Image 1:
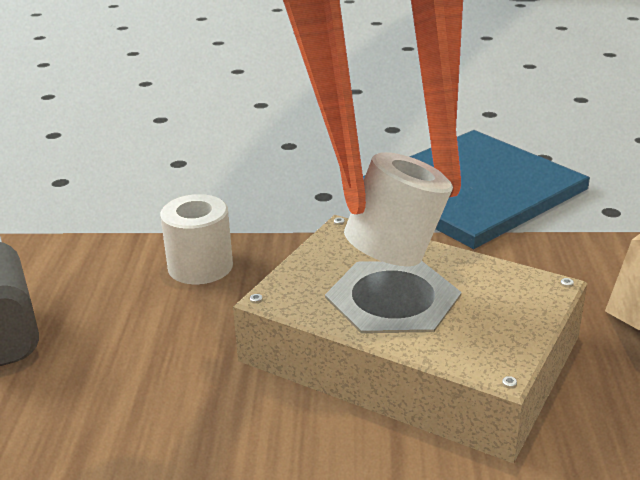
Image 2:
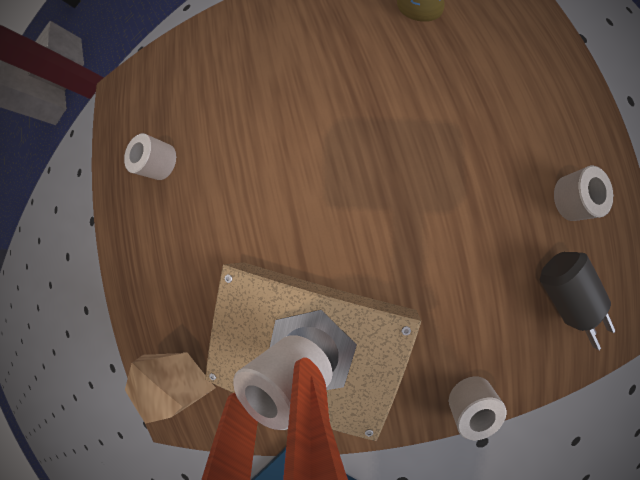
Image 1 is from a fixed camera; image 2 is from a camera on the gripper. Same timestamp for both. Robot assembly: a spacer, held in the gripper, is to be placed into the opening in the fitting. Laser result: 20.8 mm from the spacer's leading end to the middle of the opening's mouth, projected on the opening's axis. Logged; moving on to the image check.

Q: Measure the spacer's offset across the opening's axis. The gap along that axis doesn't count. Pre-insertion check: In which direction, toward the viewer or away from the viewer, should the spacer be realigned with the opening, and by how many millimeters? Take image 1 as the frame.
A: Away from the viewer, 3 mm
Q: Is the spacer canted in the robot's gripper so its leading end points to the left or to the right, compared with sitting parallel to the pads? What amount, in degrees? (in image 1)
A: Left, 21.2°
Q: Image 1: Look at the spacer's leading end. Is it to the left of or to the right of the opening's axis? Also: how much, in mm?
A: Left, 4 mm
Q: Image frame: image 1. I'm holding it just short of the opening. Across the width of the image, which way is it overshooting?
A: To the left.
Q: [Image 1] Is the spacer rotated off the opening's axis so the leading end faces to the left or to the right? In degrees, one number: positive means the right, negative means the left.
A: -19.4
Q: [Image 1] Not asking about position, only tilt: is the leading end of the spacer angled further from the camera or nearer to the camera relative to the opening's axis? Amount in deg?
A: Nearer, 8.8°
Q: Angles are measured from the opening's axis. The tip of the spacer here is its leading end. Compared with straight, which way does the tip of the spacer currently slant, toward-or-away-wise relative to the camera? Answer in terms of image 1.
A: Toward the camera
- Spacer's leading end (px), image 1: x=383, y=244
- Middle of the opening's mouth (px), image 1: x=393, y=293
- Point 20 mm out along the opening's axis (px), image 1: x=394, y=241
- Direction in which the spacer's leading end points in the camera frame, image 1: [-0.32, 0.86, 0.39]
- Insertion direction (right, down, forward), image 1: [0.02, 0.85, 0.52]
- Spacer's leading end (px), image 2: x=302, y=364
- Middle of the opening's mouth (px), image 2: x=309, y=354
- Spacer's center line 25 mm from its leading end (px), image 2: x=262, y=400
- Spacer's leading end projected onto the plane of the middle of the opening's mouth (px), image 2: x=315, y=347
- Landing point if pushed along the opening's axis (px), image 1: x=382, y=299
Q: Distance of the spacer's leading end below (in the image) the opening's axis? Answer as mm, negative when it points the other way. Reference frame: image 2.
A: -4
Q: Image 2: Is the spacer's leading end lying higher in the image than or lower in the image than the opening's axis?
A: Higher
